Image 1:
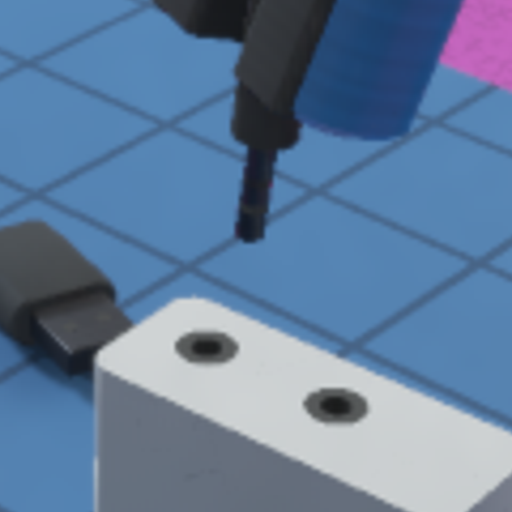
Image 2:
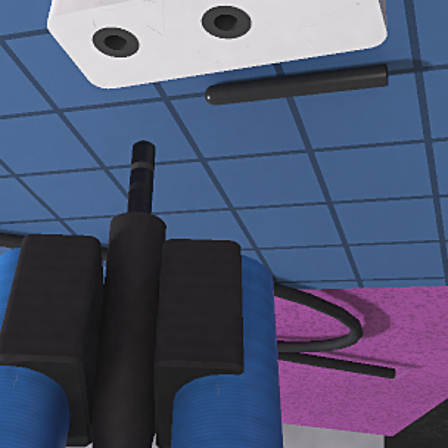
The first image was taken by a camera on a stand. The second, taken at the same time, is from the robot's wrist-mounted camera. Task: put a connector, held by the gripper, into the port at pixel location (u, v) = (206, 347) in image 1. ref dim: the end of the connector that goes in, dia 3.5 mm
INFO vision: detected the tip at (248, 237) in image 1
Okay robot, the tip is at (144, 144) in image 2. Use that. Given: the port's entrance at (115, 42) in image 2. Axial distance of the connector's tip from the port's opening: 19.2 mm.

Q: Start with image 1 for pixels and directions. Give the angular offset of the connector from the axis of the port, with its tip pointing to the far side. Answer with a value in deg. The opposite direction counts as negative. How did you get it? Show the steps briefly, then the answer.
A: If it were straight, the connector would be seen about 59° from end-on
It's seen about 58° from end-on
Its back end leans 59 - 58 = 1° to the near side, so its tip points to the far side
Answer: 1
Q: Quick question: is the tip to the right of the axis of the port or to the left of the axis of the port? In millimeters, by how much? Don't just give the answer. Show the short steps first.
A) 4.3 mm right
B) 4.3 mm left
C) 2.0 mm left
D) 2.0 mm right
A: Tip at (248, 237), port at (206, 347)
Gap along the axis ≈ 19.2 mm
Pushed straight in, it lands at (241, 375)
Its miss has a component of 36.3 px right
Scale that way ≈ 8.35 px/mm
Offset = 36.3 / 8.35 = 4.3 mm
Answer: A
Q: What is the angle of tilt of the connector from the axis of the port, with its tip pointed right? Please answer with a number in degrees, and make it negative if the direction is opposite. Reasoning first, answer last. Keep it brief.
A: Tip at (248, 237)
10 mm back along its center line: (260, 163)
If it were straight, that would be at (252, 162)
The difference has a component of 8.0 px right
At about 8.84 px/mm, that's 8.0 / 8.84 = 0.9 mm
Its back end leans asin(0.9 / 10) = 5° that way, so its tip points left
Answer: -5
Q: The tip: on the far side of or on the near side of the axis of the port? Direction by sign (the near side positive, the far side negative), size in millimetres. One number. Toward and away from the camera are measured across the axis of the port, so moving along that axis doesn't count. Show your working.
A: Image 1: tip at (248, 237), port at (206, 347)
Image 2: tip at (144, 144), port at (115, 42)
Let g be the gap along the axis, d the offset away from image 1's camera, and s the offset to the right in image 1
s ≈ 4.3 mm
In image 1 it looks 12.9 mm out along the axis: 0.83 g + 0.55 d = 12.9
In image 2 it looks 6.9 mm across the axis (right is positive): -0.93 d + 0.37 s = 6.9
Solving: g = 19.3 mm, d = -5.7 mm
Answer: 5.7
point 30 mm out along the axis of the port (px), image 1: (215, 130)
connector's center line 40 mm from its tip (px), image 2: (124, 406)
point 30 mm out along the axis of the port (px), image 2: (86, 205)
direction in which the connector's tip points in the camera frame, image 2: [0.04, -0.86, 0.51]
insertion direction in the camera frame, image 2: [0.11, -0.88, 0.45]
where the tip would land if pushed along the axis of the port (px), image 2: (159, 43)
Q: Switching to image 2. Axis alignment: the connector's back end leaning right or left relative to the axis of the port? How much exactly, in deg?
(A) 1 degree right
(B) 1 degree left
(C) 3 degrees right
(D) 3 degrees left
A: C
